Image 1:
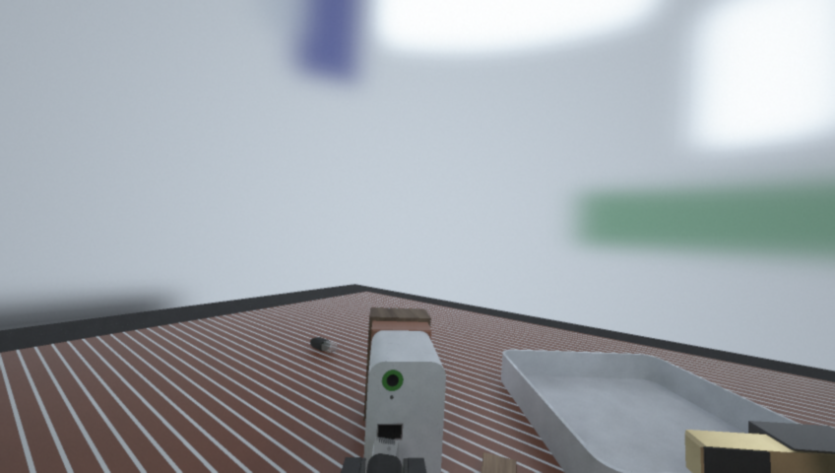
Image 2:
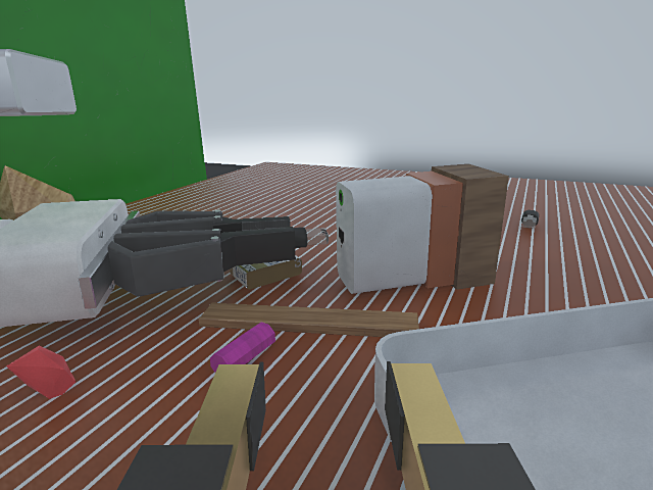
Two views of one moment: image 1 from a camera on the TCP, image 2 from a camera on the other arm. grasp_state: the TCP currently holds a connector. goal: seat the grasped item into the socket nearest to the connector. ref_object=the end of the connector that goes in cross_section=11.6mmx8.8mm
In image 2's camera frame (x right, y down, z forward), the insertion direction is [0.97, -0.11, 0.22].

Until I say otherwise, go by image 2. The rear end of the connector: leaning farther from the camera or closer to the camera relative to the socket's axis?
farther
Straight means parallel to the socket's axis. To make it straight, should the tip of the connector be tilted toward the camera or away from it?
The tip should be tilted 2° away from the camera.
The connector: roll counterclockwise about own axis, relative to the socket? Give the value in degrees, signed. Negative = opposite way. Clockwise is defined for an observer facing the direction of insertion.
-8
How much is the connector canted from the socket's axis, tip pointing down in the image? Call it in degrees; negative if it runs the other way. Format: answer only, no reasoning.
2
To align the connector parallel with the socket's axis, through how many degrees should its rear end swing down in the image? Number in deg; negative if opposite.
2
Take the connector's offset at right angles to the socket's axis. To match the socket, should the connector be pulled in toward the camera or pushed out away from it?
Pulled in
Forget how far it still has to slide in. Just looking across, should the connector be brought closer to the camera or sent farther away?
closer
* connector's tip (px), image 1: (385, 445)
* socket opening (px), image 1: (389, 431)
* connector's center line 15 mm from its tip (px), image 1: (384, 467)
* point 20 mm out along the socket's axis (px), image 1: (390, 459)
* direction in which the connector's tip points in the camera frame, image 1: [-0.07, 0.02, 1.00]
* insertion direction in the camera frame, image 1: [-0.11, 0.00, 0.99]
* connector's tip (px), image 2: (326, 235)
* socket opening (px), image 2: (341, 234)
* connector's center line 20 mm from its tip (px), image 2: (298, 237)
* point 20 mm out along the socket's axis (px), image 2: (313, 237)
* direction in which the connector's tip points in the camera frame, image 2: [0.98, -0.08, 0.19]
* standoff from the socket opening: 9.9 mm
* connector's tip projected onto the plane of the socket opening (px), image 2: (340, 233)
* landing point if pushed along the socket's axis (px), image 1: (385, 432)
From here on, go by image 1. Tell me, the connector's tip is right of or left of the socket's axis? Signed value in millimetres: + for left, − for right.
2.3
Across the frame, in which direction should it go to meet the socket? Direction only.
right
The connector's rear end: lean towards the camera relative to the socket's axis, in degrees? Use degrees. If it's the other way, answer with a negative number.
1
